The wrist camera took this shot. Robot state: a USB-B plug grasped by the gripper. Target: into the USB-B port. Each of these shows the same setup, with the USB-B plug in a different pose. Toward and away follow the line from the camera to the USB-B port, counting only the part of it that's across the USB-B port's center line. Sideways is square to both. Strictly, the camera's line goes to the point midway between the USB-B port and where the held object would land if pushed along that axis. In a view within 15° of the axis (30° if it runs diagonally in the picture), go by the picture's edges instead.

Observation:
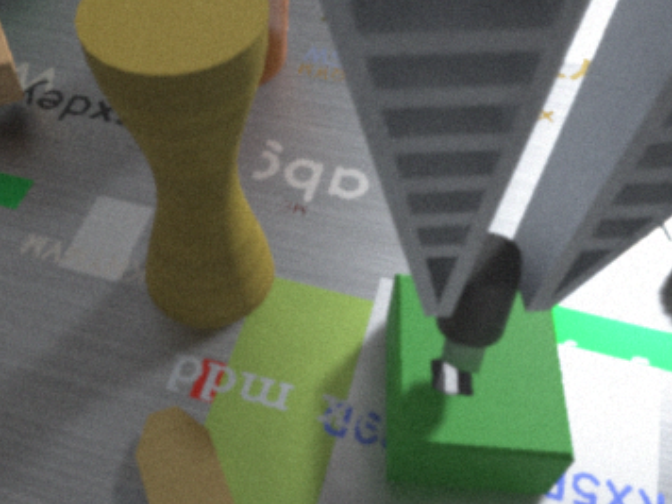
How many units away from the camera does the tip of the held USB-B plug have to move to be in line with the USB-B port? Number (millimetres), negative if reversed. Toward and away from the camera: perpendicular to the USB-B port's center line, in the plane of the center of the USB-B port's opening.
-1.7
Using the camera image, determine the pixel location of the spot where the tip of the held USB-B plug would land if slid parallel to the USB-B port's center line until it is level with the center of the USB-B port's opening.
x=455, y=368

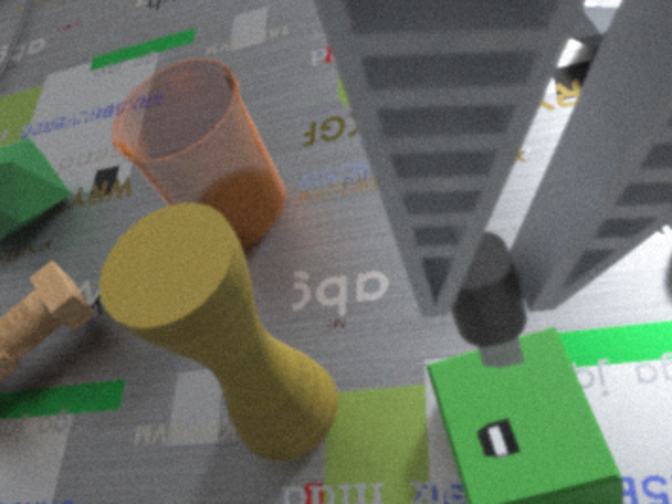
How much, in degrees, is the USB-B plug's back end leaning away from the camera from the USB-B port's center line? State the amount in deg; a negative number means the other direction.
0
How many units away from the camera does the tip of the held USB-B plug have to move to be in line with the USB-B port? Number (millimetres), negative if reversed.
-0.5
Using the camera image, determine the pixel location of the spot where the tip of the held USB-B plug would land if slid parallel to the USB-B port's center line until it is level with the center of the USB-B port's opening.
x=522, y=431

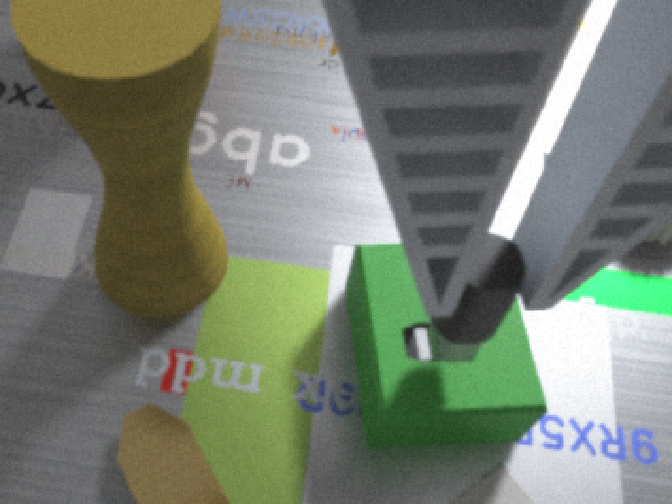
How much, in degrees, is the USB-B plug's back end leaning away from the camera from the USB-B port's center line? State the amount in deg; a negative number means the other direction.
0
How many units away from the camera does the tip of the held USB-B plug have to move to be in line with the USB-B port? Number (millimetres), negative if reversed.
1.0
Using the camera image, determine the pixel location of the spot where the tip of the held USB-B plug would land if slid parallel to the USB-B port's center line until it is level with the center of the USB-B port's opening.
x=442, y=356

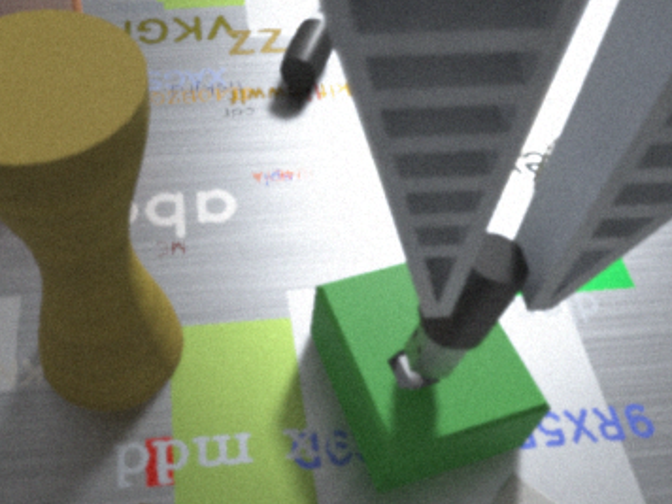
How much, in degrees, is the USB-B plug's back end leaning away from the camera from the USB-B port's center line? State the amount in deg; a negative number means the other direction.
10
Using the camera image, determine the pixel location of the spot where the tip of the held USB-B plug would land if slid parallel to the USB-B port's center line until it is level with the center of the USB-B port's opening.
x=420, y=369

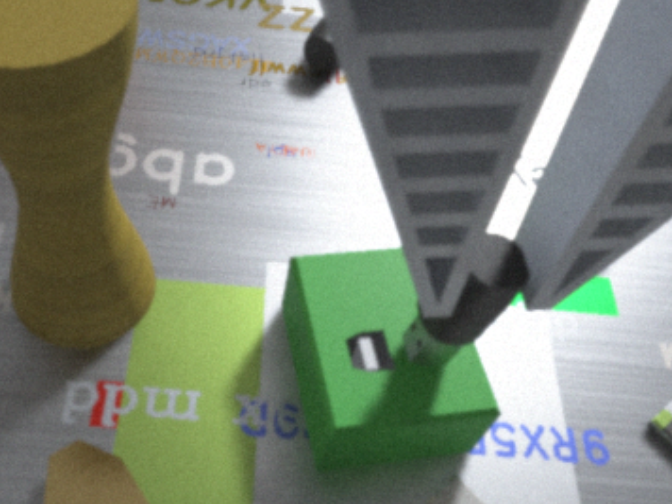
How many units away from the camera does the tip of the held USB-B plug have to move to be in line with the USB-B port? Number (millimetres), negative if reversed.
-5.3
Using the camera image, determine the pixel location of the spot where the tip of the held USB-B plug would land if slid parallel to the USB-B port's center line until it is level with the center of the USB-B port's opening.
x=421, y=349

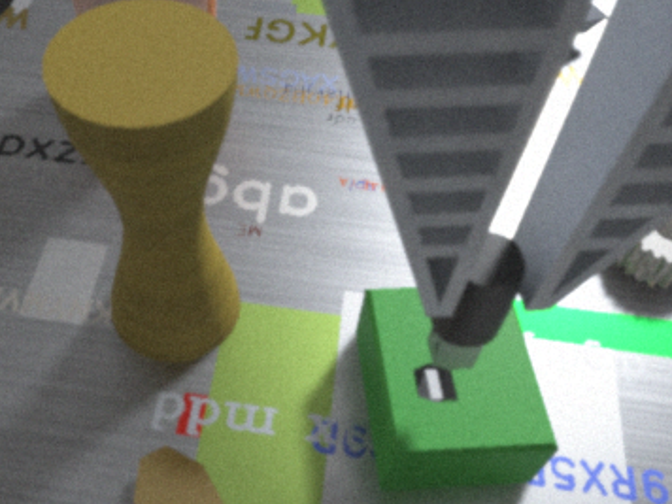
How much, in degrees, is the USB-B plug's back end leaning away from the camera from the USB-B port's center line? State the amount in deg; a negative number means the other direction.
0
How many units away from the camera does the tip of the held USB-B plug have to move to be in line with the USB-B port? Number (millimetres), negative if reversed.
0.0
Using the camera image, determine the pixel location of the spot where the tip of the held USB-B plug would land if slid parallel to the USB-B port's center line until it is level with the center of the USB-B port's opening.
x=434, y=382
